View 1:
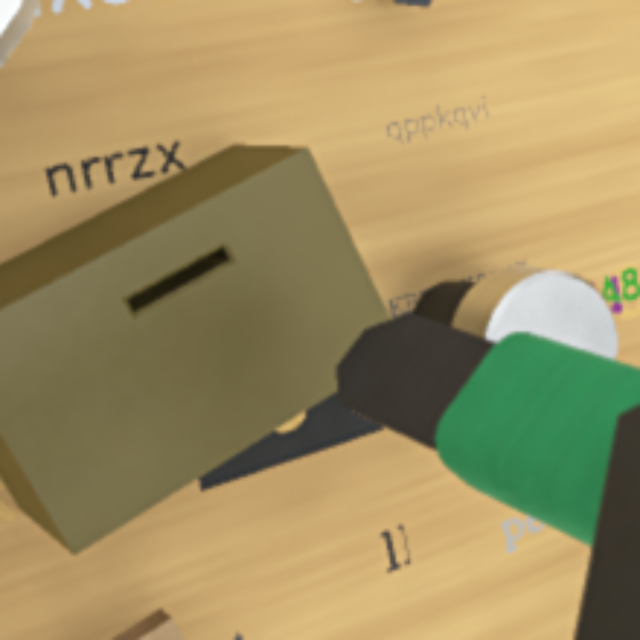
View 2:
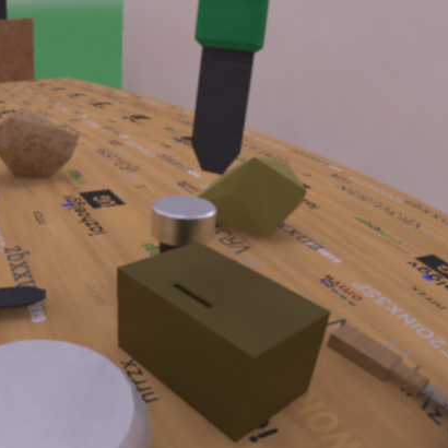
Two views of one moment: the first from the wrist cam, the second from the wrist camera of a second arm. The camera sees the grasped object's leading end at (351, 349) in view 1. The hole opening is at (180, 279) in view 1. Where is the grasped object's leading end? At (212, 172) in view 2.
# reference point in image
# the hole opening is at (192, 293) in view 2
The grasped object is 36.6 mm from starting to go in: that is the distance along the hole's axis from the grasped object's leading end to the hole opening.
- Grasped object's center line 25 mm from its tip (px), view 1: (437, 384)
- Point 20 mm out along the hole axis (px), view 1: (225, 291)
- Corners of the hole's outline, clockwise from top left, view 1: (127, 300), (224, 246), (231, 260), (134, 313)
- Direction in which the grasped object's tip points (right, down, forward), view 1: [-0.61, -0.15, 0.78]
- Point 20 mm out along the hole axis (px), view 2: (196, 236)
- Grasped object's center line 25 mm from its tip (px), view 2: (222, 95)
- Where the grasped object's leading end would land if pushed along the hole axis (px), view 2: (202, 273)
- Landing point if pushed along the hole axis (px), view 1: (257, 322)

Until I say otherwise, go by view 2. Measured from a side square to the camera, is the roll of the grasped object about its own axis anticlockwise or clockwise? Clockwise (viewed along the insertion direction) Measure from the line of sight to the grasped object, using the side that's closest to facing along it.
Clockwise

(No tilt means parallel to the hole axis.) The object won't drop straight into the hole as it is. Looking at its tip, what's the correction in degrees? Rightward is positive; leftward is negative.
+3°

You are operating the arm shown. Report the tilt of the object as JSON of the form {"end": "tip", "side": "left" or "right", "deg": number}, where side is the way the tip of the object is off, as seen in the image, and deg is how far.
{"end": "tip", "side": "left", "deg": 3}

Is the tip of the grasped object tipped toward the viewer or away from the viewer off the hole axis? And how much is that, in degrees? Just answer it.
3° toward

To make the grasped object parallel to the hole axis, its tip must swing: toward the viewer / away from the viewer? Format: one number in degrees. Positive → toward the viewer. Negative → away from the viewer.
-3

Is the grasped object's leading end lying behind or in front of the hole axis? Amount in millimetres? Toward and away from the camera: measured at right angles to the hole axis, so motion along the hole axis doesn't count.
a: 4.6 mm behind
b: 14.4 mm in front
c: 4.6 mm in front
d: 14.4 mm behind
d

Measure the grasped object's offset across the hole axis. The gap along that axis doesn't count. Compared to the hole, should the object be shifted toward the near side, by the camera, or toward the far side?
Toward the near side, 14.4 mm.

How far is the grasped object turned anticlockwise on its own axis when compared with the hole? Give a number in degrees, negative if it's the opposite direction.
23
